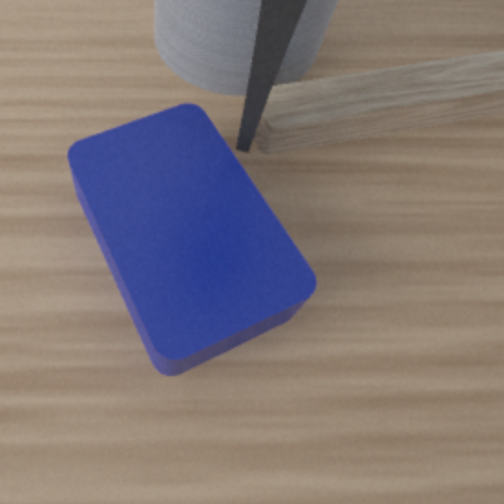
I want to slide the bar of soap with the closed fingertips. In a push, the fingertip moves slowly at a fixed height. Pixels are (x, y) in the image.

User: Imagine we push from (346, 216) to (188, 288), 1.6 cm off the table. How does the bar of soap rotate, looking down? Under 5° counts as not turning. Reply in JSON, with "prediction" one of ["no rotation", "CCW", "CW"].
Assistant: {"prediction": "CW"}
